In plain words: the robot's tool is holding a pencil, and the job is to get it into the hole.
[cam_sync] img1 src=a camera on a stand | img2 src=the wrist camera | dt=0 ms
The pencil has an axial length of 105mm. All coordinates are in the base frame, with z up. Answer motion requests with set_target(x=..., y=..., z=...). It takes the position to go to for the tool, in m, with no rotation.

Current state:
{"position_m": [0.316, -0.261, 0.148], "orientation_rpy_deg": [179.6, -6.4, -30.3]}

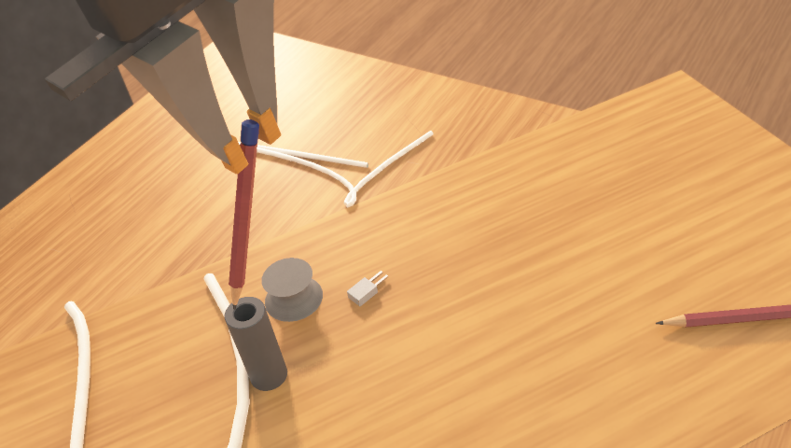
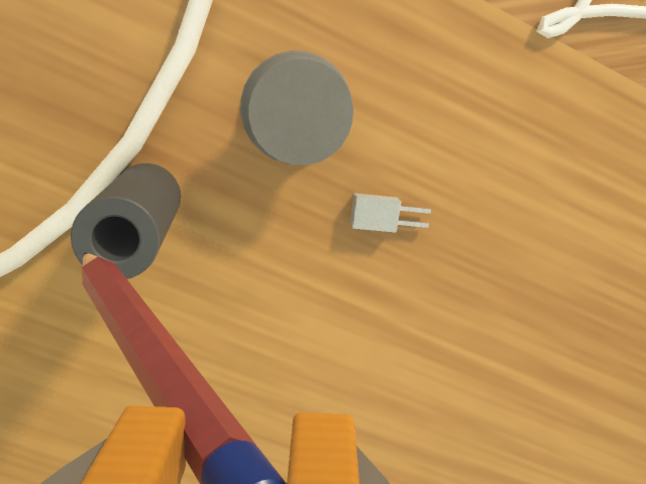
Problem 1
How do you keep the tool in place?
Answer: set_target(x=0.316, y=-0.261, z=0.148)
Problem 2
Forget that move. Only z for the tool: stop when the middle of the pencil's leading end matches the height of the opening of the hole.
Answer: set_target(x=0.316, y=-0.261, z=0.140)
